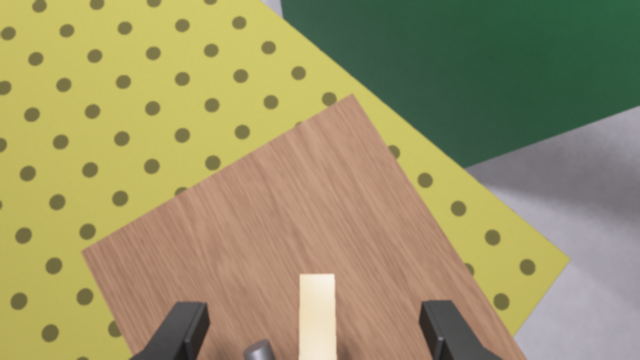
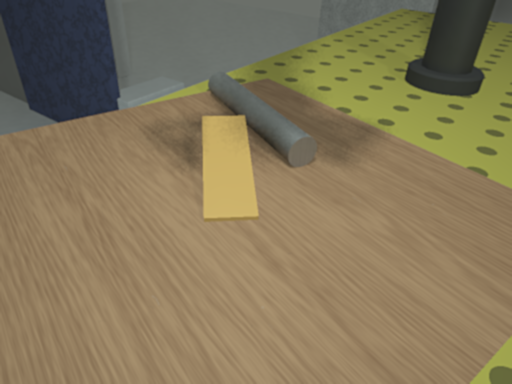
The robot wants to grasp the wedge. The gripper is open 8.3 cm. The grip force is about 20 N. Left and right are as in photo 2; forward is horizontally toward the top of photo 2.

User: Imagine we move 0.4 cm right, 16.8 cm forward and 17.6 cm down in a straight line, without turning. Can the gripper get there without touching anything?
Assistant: Yes
